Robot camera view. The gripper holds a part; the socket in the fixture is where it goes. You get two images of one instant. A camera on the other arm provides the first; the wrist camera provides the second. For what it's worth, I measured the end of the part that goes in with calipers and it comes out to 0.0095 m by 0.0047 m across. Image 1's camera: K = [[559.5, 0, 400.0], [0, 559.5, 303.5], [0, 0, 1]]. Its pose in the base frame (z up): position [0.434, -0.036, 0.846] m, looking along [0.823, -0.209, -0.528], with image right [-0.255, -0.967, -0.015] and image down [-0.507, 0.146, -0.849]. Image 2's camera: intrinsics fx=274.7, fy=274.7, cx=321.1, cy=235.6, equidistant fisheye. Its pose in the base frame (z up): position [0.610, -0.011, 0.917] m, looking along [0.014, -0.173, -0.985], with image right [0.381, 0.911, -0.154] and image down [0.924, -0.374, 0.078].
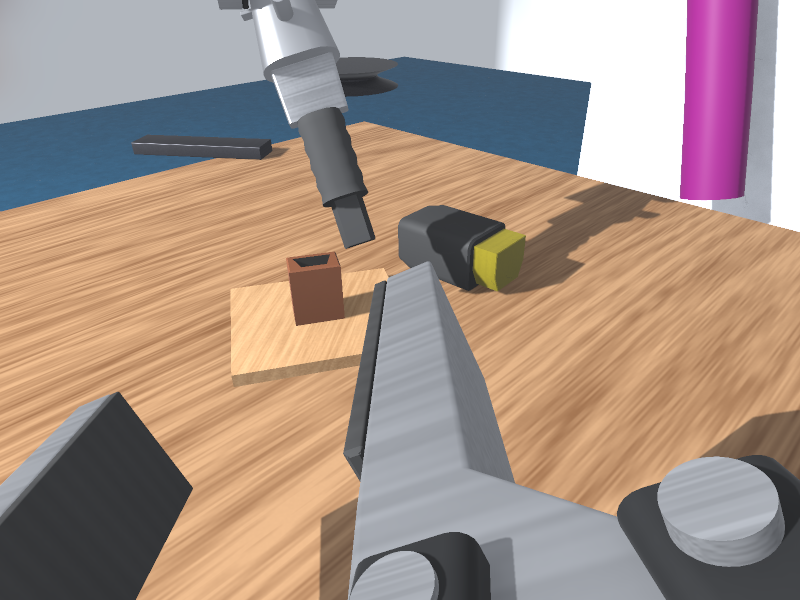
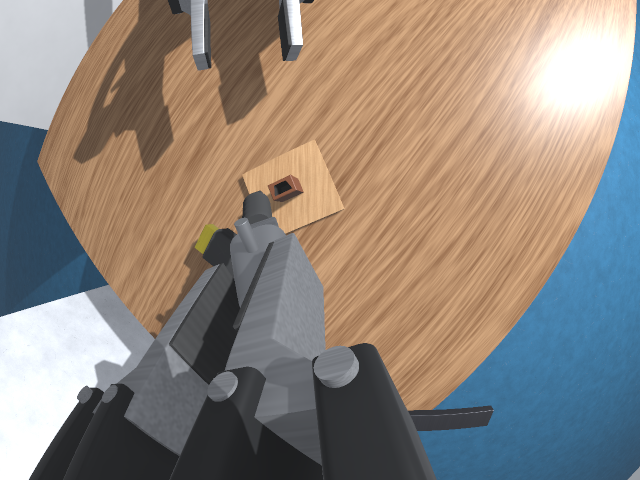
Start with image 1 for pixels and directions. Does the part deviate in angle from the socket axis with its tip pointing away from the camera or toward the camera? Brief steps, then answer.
If it were straight, the part would be seen about 64° from end-on
It's seen about 95° from end-on
Its tail end leans 95 - 64 = 31° away from the camera, so its tip points toward the camera
Final answer: Toward
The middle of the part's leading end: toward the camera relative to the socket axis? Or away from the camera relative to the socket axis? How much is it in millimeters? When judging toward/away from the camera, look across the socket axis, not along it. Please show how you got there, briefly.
Image 1: tip at [360, 243], socket at [312, 261]
Image 2: tip at [256, 195], socket at [281, 187]
Let g be the gap along the axis, d the offset away from image 1's camera, and s the offset to the right in image 1
s ≈ 14.0 mm
In image 1 it looks 3.6 mm out along the axis: 0.89 g + 0.45 d - 0.02 s = 3.6
In image 2 it looks 8.2 mm across the axis (down is positive): 0.83 d + 0.56 s = 8.2
Solving: g = 4.1 mm, d = 0.4 mm
Final answer: 0.4 mm away
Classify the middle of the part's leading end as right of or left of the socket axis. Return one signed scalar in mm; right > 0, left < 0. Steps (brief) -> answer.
Tip at [360, 243], socket at [312, 261]
Gap along the axis ≈ 4.2 mm
Pushed straight in, it lands at [361, 256]
Its miss has a component of 48.5 px right
Scale that way ≈ 3.48 px/mm
Offset = 48.5 / 3.48 = 13.9 mm
Final answer: 13.9
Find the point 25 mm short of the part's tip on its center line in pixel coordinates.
[333, 160]
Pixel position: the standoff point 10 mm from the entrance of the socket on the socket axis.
[309, 229]
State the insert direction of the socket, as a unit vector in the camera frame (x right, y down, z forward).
[0.01, 0.85, 0.53]
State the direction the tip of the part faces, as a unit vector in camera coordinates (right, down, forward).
[0.31, 0.95, 0.03]
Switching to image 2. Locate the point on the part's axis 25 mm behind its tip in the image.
[257, 215]
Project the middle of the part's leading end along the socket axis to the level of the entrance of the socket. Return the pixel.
[259, 196]
